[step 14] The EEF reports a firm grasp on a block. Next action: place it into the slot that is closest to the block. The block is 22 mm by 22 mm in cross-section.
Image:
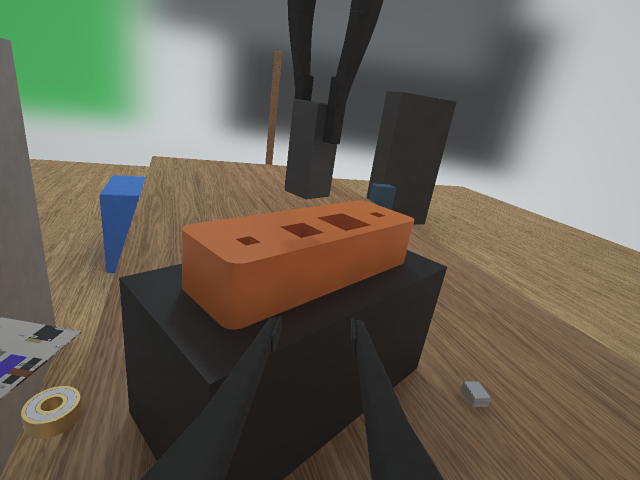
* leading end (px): (306, 194)
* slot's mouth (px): (302, 229)
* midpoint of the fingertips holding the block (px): (314, 138)
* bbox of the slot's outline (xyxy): [279, 222, 324, 237]
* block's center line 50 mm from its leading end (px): (316, 117)
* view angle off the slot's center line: 70 degrees
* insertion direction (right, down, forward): [-0.14, 0.92, 0.36]
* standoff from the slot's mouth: 0.0261 m
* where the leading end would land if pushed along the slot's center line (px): (302, 229)
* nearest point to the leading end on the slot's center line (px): (306, 194)
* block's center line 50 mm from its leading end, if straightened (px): (316, 117)
